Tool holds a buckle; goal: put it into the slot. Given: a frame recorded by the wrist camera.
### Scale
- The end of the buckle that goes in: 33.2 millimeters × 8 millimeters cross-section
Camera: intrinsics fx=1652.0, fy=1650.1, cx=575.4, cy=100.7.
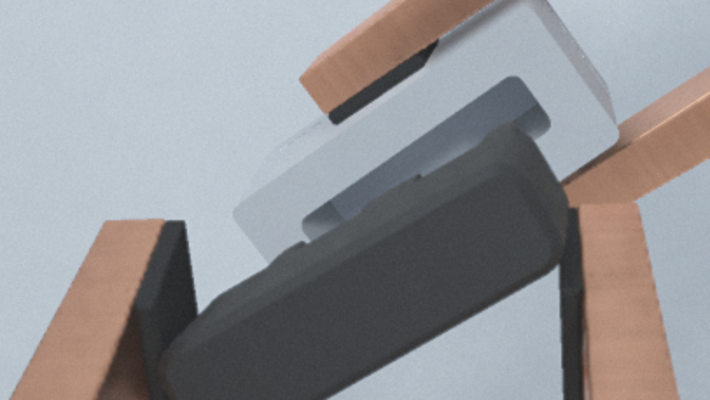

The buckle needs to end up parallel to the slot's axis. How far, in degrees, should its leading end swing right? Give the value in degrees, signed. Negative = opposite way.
-4
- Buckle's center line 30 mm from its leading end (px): [372, 286]

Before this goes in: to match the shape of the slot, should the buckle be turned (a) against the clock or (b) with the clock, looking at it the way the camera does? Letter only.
a

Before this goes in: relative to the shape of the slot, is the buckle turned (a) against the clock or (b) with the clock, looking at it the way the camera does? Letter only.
b
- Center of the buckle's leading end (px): [412, 217]
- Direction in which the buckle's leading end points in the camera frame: [0.03, -0.14, 0.99]
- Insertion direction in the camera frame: [-0.03, -0.21, 0.98]
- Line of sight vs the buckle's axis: 14°

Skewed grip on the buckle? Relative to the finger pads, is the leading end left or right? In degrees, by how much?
Right, 3°

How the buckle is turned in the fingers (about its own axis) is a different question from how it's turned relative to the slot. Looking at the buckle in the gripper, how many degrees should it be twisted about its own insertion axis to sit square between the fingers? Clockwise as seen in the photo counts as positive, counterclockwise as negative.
29°

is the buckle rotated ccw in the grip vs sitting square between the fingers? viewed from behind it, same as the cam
yes
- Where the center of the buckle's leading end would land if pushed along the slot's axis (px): [426, 158]

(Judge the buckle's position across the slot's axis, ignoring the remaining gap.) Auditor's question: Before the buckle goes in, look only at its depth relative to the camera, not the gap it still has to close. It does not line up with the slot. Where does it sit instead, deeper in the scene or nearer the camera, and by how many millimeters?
Nearer the camera, 2 mm

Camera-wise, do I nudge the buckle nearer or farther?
farther
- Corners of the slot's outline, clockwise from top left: [296, 222], [515, 70], [555, 126], [337, 276]
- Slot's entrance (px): [425, 174]
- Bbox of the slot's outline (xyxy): [296, 70, 555, 276]

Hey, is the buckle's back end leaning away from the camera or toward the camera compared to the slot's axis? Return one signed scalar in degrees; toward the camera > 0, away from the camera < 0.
3

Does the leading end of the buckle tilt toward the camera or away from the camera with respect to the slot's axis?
Away
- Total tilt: 5°
